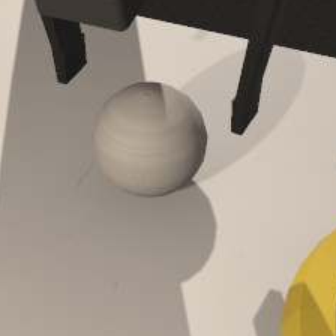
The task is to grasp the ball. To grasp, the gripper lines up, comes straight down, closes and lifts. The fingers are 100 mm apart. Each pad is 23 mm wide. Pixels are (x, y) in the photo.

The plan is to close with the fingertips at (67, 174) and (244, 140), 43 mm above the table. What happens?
It slips out of the fingers as they lift.
